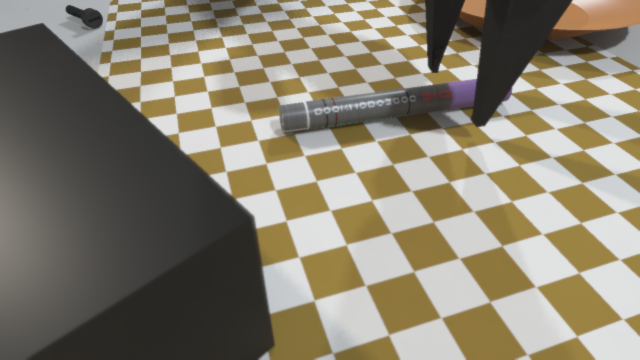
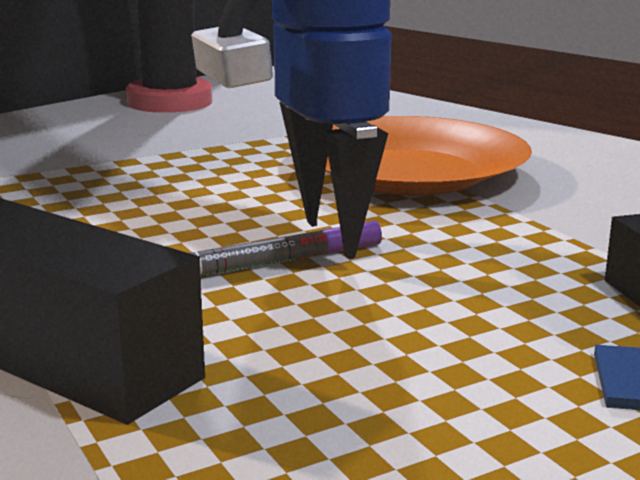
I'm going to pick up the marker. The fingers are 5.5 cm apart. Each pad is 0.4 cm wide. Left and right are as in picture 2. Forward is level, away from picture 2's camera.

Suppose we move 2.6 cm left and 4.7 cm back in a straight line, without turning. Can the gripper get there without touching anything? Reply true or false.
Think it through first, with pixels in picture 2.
Path of the gripper's tip: (329, 240) to (288, 268)
Height above the table: 0.8 cm to 0.8 cm
After 3.5 cm, a finger hits the marker at (290, 242).
Answer: false
